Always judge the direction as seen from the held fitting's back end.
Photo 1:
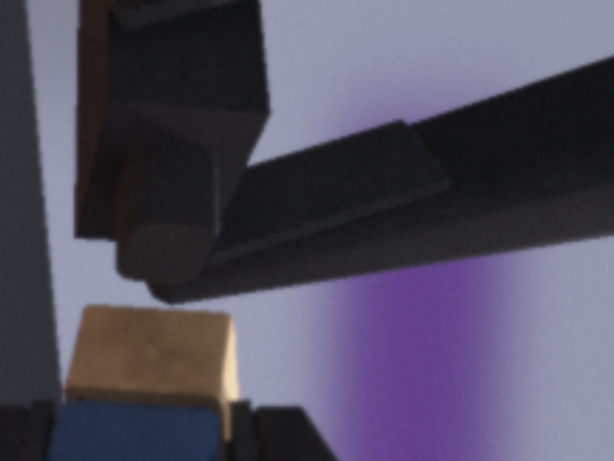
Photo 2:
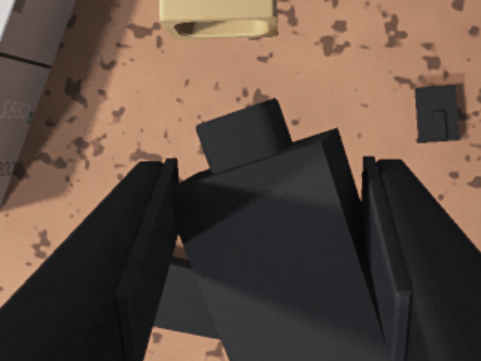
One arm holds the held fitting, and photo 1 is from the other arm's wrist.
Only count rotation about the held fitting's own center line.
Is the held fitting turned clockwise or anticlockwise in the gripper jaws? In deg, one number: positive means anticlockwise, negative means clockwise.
15

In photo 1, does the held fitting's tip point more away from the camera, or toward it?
Toward

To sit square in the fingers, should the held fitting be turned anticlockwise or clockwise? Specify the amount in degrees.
Clockwise, 15°
